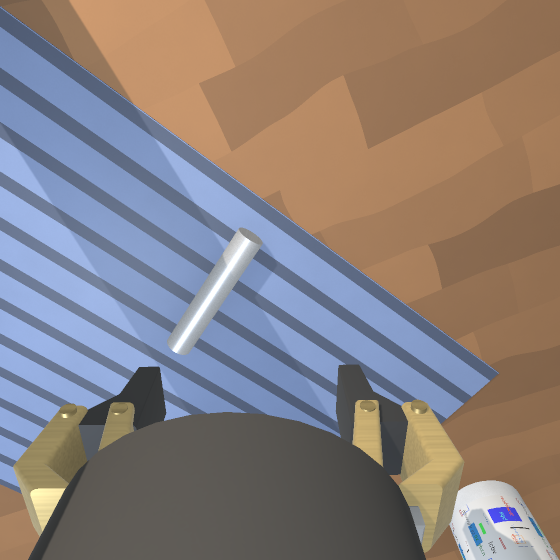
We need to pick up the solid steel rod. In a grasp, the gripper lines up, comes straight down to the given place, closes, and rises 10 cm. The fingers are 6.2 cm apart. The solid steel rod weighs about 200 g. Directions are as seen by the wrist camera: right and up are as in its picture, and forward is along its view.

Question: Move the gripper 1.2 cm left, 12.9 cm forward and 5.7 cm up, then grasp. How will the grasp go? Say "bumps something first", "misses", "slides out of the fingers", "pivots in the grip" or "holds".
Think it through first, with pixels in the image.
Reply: Open fingertips: [199, 253] and [293, 252]
Their height above the table: 0.7 cm
Way in: clear.
The fingers overlap it by 1.1 cm from their tips.
Width at the pads: 3.2 cm
Once gripped, the pads press on it head-on.
Weight: about 200 g
Center of mass: [212, 293], 3.5 cm horizontally from the middle of where it's gripped
The pads can hold that.
Answer: holds
